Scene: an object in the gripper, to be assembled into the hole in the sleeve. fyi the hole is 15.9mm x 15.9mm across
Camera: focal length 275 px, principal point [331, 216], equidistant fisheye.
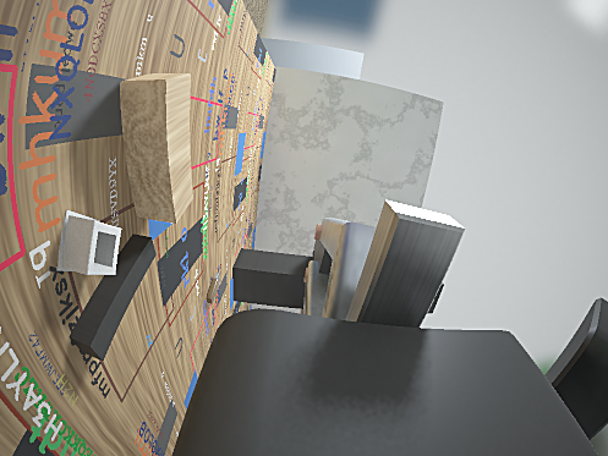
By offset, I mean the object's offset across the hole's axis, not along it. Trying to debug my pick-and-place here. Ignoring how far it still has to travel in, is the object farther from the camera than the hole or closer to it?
Closer
